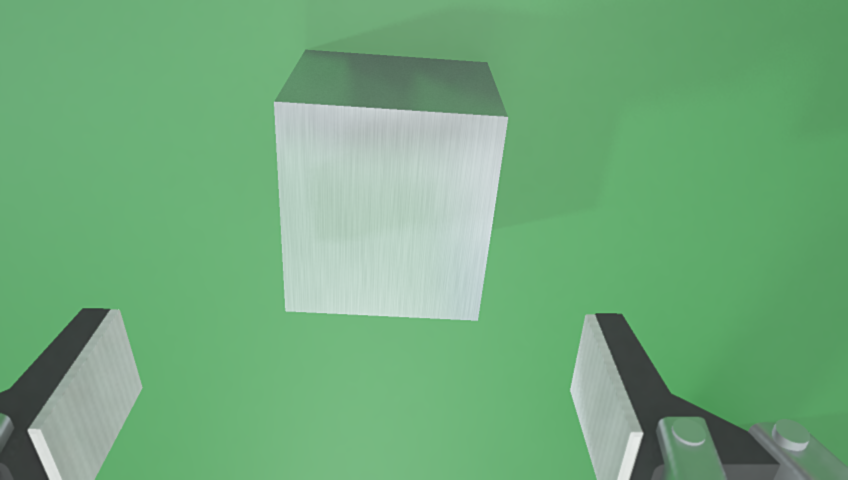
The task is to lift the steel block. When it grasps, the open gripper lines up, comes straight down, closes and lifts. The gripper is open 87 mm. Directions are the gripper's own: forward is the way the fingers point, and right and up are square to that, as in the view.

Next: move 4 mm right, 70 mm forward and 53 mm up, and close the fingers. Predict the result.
The fingers miss it, and close on air.
